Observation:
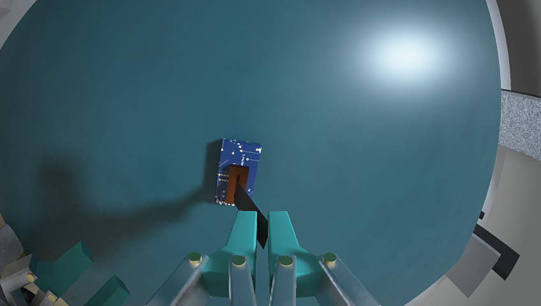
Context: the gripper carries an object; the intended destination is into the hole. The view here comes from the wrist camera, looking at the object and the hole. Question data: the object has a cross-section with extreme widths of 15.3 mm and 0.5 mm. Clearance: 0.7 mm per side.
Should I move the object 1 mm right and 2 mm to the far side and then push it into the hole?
Not yet. That move goes the wrong way. Tilt the object's tail end 18 deg left and 3 deg to the near side, pivoting on its tip. Twist it 2 deg counterclockwise, as seen from its tail end. Move the object 1 mm right and 2 mm to the near side. Then push it straight in.
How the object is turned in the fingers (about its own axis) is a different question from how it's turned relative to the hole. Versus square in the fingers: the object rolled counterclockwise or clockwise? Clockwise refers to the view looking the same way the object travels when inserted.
Clockwise
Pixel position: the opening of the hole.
[236, 186]
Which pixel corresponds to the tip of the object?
[235, 192]
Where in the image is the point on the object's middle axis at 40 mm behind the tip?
[262, 230]
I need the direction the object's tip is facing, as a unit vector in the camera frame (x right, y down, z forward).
[-0.46, -0.32, 0.83]
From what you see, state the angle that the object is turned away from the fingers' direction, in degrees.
26 deg
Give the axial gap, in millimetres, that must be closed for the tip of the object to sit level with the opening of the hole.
4 mm
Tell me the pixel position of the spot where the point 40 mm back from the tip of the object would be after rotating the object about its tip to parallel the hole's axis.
[236, 231]
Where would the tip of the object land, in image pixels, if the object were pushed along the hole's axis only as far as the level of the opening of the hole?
[235, 189]
